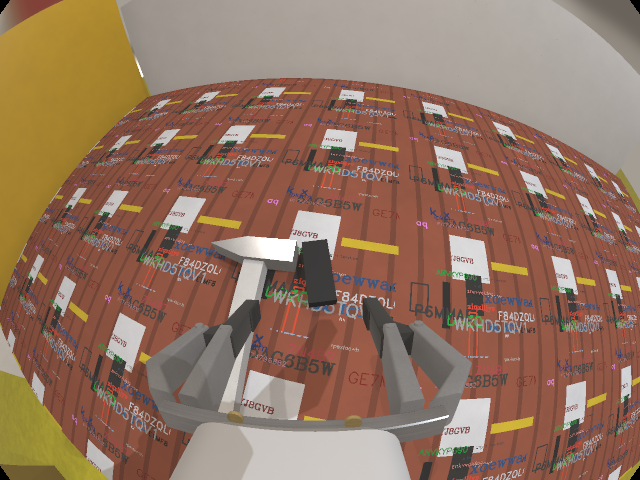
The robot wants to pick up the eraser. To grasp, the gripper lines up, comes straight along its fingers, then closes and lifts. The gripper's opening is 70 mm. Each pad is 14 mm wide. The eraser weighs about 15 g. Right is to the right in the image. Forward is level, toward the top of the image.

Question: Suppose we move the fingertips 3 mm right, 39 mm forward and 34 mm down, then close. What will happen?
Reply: It's held firmly, and lifts cleanly.
